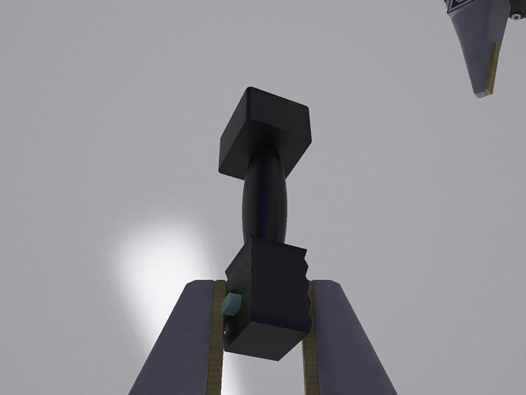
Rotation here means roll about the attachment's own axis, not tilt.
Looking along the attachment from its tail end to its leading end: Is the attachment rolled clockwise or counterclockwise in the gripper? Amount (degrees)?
clockwise, 24 deg
